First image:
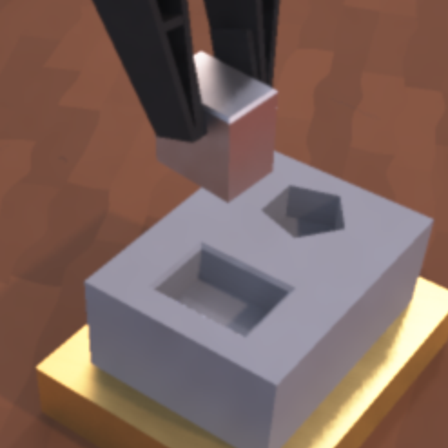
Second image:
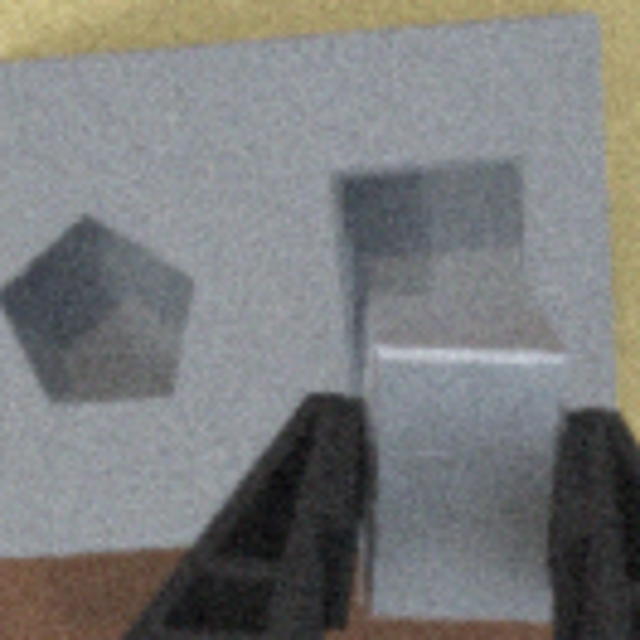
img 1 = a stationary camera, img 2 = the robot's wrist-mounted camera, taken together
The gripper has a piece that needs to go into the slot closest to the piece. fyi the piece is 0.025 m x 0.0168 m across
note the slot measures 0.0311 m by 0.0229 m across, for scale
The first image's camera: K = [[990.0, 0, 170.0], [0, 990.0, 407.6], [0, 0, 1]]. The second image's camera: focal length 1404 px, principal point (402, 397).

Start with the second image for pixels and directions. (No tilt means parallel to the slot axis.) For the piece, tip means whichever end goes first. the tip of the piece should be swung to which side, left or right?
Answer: right
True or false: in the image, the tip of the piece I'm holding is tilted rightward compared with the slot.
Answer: False
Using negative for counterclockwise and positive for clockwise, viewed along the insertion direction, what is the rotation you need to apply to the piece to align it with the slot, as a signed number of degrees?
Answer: -7°
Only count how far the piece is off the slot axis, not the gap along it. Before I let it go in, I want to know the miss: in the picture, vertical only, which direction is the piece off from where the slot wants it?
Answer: Down
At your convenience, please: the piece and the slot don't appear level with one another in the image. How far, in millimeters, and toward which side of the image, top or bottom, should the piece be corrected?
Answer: Toward the top, 4.9 mm
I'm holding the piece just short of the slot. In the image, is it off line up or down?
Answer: down
